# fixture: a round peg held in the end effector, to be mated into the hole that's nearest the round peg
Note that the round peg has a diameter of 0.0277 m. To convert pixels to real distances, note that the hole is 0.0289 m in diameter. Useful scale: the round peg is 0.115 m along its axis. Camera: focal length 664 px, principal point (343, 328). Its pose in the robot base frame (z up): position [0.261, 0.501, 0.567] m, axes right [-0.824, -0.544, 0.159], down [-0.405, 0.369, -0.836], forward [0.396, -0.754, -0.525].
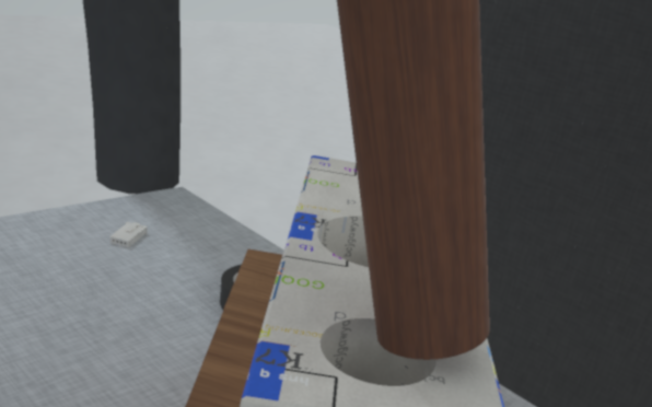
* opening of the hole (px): (378, 349)
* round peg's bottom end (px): (432, 331)
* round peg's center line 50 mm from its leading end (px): (416, 124)
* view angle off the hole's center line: 57°
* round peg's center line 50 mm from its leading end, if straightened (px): (487, 130)
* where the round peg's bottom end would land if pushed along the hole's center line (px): (427, 348)

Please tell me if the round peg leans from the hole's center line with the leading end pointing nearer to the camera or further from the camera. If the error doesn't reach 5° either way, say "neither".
neither

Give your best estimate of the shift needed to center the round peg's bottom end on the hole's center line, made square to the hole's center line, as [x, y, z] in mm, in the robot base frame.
[8.7, 9.9, 0.0]

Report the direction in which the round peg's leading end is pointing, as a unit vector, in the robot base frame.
[-0.28, -0.09, -0.96]

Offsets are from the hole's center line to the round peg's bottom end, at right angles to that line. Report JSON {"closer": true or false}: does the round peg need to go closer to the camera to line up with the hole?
{"closer": true}

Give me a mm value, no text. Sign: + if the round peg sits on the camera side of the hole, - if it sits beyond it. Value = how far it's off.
-6.1

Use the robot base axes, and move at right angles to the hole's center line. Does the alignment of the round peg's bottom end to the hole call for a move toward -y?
no

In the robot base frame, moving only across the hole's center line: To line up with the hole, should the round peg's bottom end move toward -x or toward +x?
+x

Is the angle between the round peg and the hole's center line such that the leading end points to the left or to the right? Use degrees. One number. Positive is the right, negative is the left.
17

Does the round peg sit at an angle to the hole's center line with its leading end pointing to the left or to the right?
right

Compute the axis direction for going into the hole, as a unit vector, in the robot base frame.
[0.00, 0.00, -1.00]
